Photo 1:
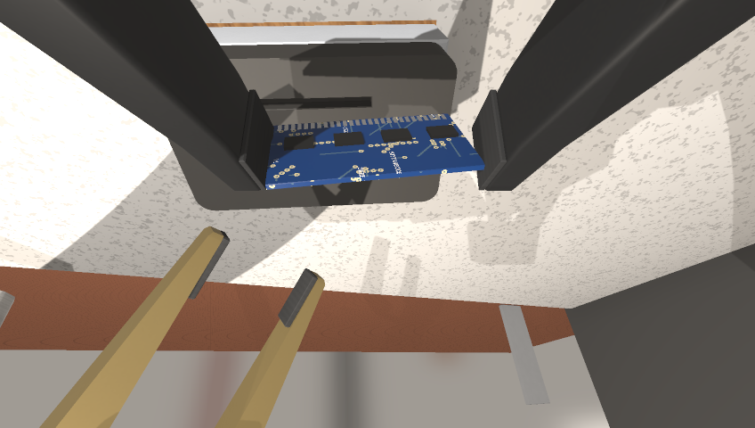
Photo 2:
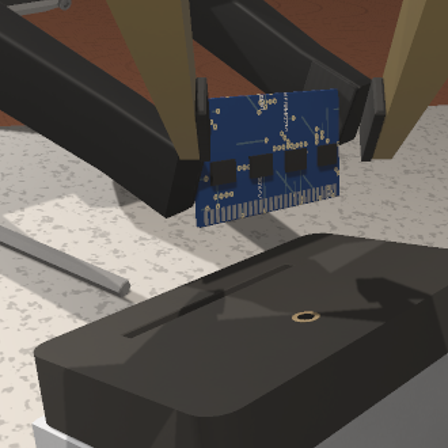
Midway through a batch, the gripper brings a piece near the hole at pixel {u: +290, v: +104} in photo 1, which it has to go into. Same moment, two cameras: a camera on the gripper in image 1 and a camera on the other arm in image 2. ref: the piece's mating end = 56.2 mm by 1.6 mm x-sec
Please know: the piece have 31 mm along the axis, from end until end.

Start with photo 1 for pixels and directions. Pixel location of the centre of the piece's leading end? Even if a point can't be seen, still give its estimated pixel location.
(363, 121)
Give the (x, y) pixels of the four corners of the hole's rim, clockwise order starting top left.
(205, 101), (371, 97), (371, 106), (208, 111)
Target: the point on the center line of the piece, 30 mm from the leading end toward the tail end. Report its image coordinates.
(379, 174)
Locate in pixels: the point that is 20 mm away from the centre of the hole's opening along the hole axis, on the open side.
(282, 129)
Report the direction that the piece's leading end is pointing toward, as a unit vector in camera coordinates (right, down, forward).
[-0.16, -0.66, 0.73]
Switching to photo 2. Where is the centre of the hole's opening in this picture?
(215, 296)
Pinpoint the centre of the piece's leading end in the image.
(274, 210)
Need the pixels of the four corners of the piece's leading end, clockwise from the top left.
(198, 226), (333, 196), (337, 196), (203, 227)
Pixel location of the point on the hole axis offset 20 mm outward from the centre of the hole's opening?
(206, 220)
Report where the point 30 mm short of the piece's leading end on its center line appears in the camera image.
(271, 98)
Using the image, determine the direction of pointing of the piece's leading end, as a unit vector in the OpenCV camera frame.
[0.03, 0.98, 0.19]
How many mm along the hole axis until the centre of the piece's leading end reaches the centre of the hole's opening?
16.4 mm
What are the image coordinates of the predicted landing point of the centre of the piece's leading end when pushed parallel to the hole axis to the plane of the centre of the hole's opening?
(279, 268)
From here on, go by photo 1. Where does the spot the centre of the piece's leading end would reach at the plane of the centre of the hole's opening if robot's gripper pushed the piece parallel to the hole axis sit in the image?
(361, 101)
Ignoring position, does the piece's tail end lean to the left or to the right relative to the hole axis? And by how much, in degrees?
right, 5°
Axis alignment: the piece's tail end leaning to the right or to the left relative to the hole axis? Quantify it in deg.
right, 5°
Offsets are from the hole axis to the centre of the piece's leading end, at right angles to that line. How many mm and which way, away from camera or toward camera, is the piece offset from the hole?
5.0 mm toward the camera.
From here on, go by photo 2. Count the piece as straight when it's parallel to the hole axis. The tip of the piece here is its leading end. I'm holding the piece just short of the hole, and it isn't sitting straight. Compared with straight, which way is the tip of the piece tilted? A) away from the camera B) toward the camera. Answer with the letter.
B
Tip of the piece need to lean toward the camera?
No
